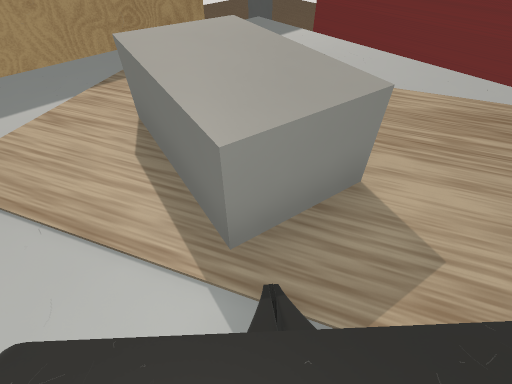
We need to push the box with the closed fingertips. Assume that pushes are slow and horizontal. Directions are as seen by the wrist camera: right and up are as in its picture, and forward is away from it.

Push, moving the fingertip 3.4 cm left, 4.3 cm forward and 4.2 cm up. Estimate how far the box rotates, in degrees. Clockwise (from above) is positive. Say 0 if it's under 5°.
8
